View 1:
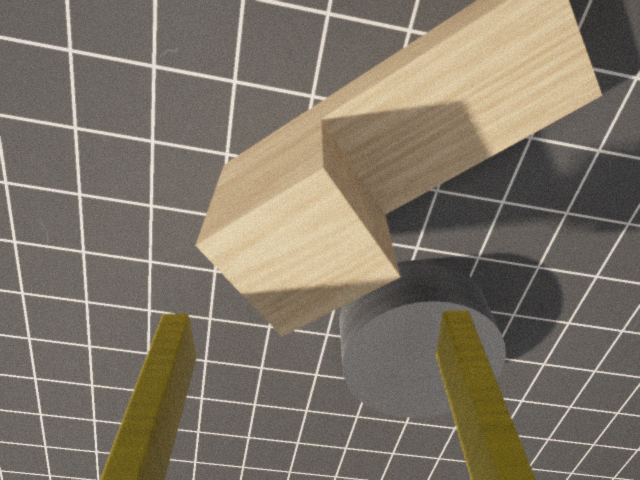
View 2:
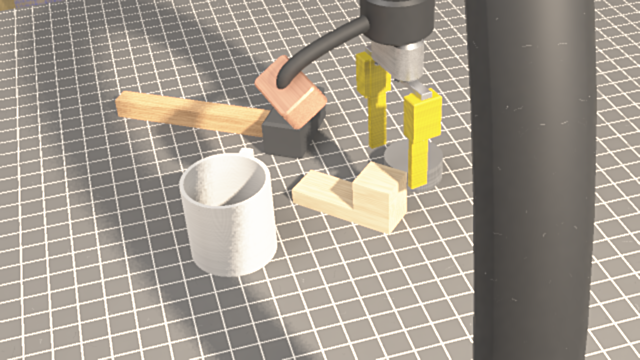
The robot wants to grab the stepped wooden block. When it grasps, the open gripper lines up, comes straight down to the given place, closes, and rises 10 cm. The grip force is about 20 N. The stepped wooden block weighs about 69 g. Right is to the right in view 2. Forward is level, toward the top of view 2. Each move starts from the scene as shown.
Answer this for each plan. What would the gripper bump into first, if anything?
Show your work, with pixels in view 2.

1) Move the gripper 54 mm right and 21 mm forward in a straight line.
Path of the gripper's tip: [396, 164] to [450, 149]
Height above the table: 54 mm to 54 mm
Nothing is in the way.
Answer: Nothing

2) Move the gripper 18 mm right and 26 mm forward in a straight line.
Path of the gripper's tip: [396, 164] to [413, 147]
Height above the table: 54 mm to 54 mm
Nothing is in the way.
Answer: Nothing

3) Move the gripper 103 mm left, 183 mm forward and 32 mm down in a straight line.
Path of the gripper's tip: [396, 164] to [295, 95]
Height above the table: 54 mm to 22 mm
After 33 mm, a finger hits the stepped wooden block at [389, 172].
Answer: The stepped wooden block

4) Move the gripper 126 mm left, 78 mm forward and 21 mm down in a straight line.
Path of the gripper's tip: [396, 164] to [270, 140]
Height above the table: 54 mm to 34 mm
After 36 mm, a finger hits the stepped wooden block at [375, 179].
Answer: The stepped wooden block

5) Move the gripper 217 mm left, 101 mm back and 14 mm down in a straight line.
Path of the gripper's tip: [396, 164] to [158, 254]
Height above the table: 54 mm to 41 mm
After 115 mm, a finger hits the mug at [260, 161].
Answer: The mug
